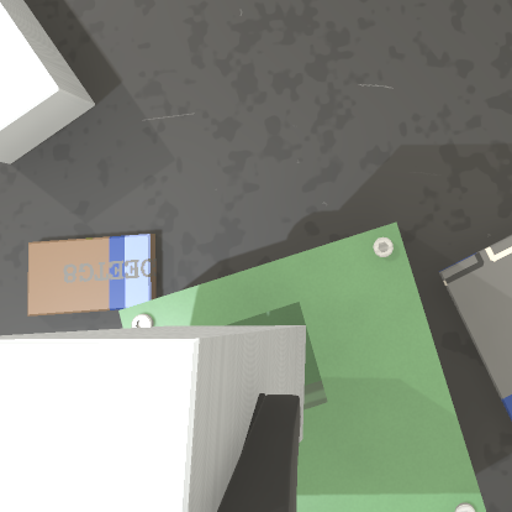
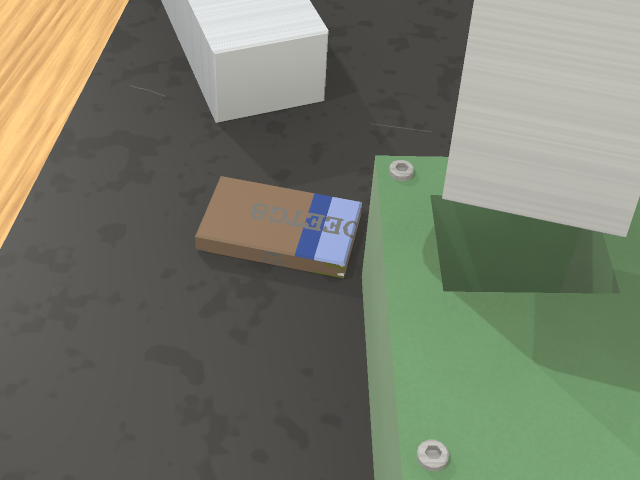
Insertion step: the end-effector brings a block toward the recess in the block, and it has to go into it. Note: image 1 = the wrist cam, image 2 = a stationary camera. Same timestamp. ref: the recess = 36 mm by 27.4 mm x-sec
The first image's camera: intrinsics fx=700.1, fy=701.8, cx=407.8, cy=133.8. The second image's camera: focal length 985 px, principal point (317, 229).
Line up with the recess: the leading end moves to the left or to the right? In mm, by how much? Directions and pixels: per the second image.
0.1 mm left
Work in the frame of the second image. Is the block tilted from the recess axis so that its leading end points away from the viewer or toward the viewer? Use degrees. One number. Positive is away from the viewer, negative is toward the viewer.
-5
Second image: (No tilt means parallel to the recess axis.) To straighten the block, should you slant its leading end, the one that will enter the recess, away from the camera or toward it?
away
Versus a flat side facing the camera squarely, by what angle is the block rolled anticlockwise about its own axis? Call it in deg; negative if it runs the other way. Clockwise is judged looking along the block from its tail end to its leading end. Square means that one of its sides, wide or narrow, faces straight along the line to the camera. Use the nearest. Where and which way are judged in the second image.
2
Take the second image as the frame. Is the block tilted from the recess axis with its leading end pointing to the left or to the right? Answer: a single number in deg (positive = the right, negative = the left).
2
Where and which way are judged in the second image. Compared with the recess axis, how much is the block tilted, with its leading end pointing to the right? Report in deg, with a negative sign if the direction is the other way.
2
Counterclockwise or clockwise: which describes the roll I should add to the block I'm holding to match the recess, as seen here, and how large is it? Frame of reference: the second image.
Counterclockwise, 17°.
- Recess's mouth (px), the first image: (249, 372)
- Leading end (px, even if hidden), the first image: (234, 381)
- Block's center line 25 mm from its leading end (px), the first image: (203, 392)
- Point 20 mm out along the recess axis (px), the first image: (230, 387)
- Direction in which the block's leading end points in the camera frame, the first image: [0.02, 0.24, 0.97]
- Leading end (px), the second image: (539, 179)
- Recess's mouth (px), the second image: (521, 242)
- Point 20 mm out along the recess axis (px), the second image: (540, 173)
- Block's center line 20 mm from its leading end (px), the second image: (560, 94)
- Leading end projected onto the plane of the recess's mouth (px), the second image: (522, 239)
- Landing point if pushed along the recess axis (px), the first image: (249, 368)
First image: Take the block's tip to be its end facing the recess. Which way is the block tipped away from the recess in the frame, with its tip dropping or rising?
dropping
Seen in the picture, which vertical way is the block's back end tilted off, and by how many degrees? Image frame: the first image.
Up, 5°
